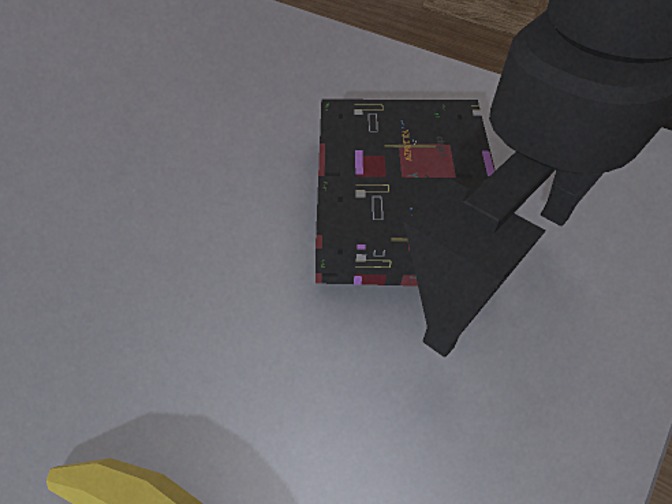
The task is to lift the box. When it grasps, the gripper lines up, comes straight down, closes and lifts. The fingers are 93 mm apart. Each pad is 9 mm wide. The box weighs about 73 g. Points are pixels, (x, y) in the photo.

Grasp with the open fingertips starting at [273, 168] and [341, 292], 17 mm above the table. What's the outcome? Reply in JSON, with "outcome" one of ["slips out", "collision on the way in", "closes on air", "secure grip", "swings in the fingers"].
{"outcome": "slips out"}
